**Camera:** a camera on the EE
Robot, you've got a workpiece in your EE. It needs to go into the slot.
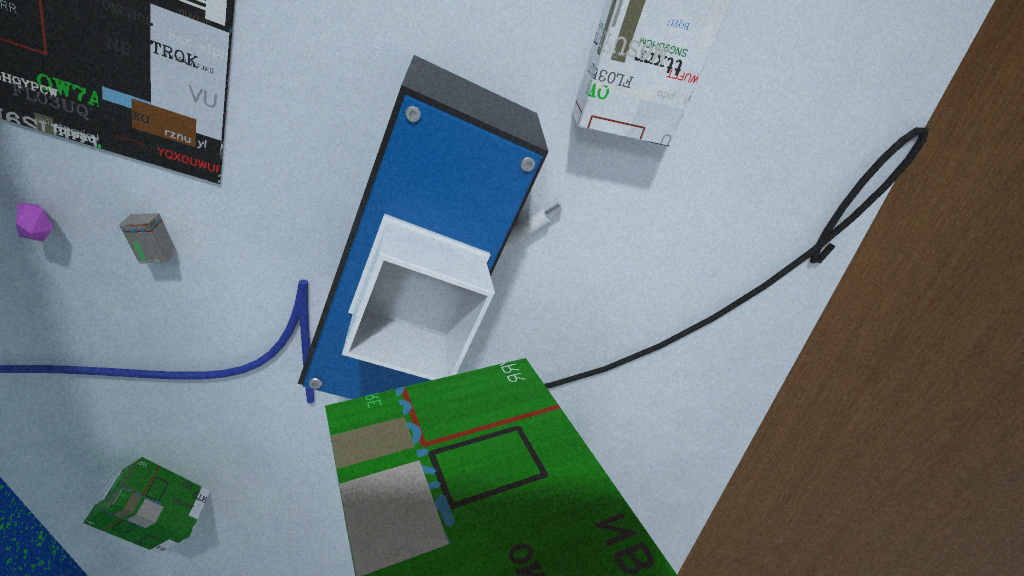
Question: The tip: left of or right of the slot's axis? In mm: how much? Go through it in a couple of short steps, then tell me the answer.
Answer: Tip at [434, 450], slot at [417, 324]
Gap along the axis ≈ 93.9 mm
Pushed straight in, it lands at [430, 282]
Its miss has a component of 12.4 px right
Scale that way ≈ 2.54 px/mm
Offset = 12.4 / 2.54 = 4.9 mm
So: right, 4.9 mm
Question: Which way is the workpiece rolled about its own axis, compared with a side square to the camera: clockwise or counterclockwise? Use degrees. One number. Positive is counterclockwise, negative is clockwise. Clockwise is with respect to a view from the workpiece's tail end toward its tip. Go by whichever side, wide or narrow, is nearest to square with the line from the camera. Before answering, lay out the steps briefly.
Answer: Across its tip, its midline runs from [337, 478] to [518, 425]
Square to the camera, that would run from [342, 491] to [518, 411]
So it's rolled about 13° clockwise
So: -13
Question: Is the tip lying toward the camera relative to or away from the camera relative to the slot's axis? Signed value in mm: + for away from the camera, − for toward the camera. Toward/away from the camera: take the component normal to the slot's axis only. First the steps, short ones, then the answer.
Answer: Tip at [434, 450], slot at [417, 324]
Gap along the axis ≈ 93.9 mm
Pushed straight in, it lands at [430, 282]
Its miss has a component of 42.3 px toward the camera
Scale that way ≈ 2.24 px/mm
Offset = 42.3 / 2.24 = 18.9 mm
So: -18.9
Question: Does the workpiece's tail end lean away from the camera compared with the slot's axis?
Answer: yes
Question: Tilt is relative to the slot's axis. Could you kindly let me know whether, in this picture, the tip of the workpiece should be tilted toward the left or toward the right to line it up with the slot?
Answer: The tip should be tilted toward the right.
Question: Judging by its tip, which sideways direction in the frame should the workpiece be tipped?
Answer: Right
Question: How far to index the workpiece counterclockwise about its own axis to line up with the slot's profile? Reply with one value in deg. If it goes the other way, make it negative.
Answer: -23
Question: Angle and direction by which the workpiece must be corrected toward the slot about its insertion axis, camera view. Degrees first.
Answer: 23° clockwise
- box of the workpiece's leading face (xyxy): [324, 357, 525, 537]
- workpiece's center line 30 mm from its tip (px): [481, 571]
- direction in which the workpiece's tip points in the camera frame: [-0.40, -0.51, 0.76]
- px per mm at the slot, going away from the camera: 2.2
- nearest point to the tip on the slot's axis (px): [413, 511]
